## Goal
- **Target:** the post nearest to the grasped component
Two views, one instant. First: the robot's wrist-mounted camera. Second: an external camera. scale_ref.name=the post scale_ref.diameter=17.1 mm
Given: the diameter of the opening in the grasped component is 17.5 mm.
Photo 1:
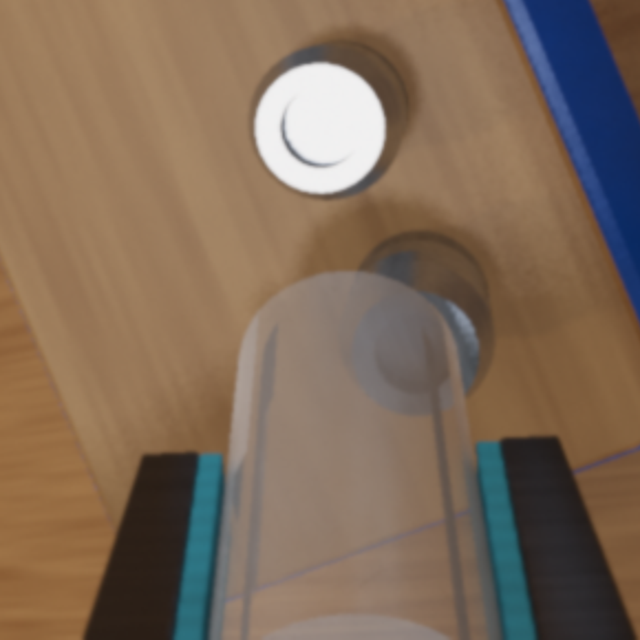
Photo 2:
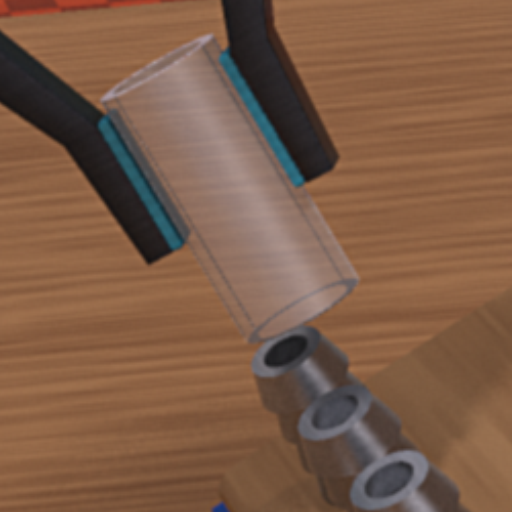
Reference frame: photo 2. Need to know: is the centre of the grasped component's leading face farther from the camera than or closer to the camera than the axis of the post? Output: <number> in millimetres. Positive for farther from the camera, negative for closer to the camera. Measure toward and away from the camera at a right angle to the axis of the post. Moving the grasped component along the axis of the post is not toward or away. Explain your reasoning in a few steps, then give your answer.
Photo 2: leading end at (302, 310), post at (285, 351)
Photo 1: leading end at (348, 366), post at (415, 353)
Let g be the gap along the axis, d the offset away from photo 2's camera, and s the offset to the right in photo 2
s ≈ 6.2 mm
In photo 2 it looks 4.3 mm out along the axis: 0.87 g + 0.5 d = 4.3
In photo 1 it looks 2.1 mm out along the axis: 0.23 g + 0.88 d + 0.41 s = 2.1
Solving: g = 6.2 mm, d = -2.1 mm
=> -2.1
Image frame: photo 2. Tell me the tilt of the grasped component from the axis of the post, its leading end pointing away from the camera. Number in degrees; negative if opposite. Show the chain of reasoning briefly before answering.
If it were straight, the grasped component would be seen about 61° from end-on
It's seen about 79° from end-on
Its rear end leans 79 - 61 = 18° farther from the camera, so its leading end points closer to the camera
=> -18
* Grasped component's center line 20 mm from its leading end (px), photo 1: (351, 487)
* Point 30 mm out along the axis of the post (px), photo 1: (407, 437)
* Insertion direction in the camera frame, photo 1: [0.13, -0.06, 0.99]
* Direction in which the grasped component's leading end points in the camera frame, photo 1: [0.04, -0.36, 0.93]
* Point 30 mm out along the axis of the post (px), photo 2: (201, 221)
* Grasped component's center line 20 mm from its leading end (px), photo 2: (243, 212)
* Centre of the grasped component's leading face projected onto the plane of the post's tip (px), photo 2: (319, 337)
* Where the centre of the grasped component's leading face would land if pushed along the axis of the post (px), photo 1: (352, 352)
